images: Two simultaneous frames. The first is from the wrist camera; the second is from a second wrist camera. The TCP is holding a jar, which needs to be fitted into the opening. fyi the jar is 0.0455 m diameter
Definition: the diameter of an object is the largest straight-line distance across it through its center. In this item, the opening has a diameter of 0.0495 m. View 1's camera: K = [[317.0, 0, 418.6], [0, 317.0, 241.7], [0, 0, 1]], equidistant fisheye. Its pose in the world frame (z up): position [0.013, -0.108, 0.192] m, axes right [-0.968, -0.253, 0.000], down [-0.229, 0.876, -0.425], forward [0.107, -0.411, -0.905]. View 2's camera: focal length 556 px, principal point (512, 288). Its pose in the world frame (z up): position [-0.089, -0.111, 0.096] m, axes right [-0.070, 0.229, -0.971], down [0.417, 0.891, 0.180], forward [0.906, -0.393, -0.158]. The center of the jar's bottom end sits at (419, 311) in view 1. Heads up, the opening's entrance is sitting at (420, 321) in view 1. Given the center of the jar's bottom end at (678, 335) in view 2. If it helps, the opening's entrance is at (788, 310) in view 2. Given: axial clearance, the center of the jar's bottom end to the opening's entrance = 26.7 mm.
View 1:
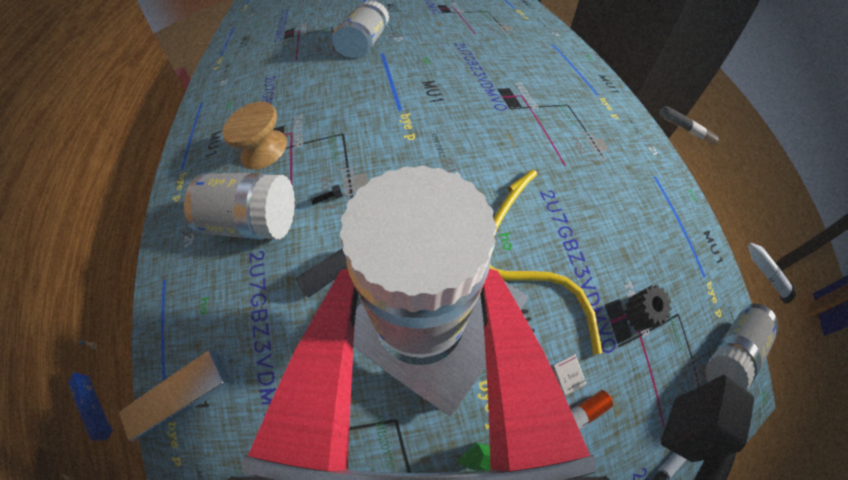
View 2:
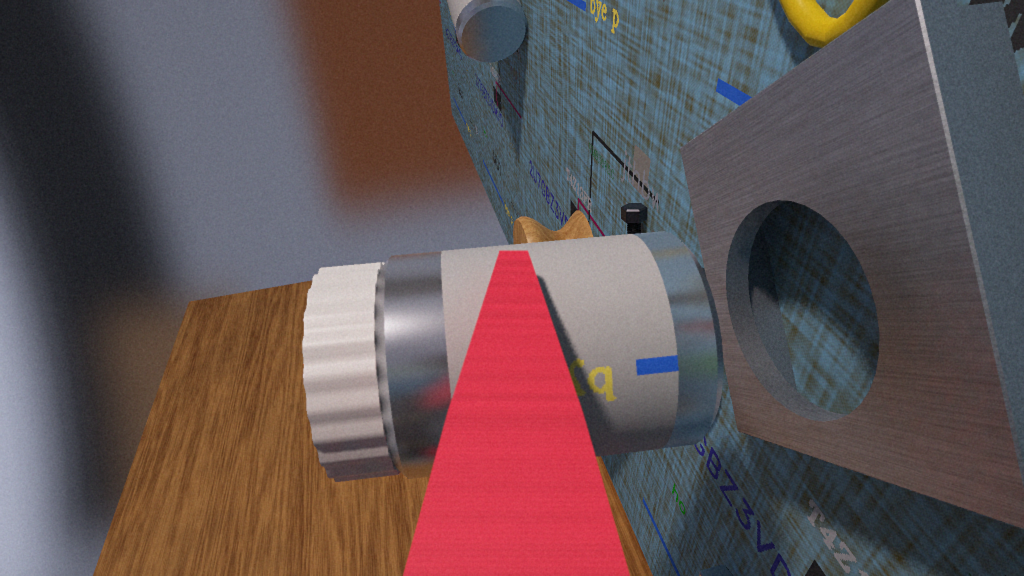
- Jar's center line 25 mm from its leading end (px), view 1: (419, 291)
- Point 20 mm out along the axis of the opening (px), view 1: (420, 313)
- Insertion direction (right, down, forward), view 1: [0.00, 0.42, 0.91]
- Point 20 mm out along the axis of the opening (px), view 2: (706, 327)
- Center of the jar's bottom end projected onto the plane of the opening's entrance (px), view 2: (788, 312)
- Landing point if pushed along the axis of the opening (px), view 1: (419, 321)
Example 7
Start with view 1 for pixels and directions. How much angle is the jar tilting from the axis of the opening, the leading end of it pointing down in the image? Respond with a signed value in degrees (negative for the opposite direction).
6.7
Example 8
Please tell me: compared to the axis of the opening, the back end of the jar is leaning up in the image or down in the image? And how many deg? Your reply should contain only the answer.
6.7° up
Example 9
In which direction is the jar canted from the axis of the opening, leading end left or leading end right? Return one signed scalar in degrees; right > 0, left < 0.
0.5
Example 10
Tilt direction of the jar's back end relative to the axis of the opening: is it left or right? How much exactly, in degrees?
0.5° left
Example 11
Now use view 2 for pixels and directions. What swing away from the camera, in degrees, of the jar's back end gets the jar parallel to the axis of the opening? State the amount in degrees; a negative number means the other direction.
-3.8
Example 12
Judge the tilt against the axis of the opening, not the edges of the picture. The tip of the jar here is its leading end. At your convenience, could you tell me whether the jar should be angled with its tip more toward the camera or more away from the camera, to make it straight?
Away
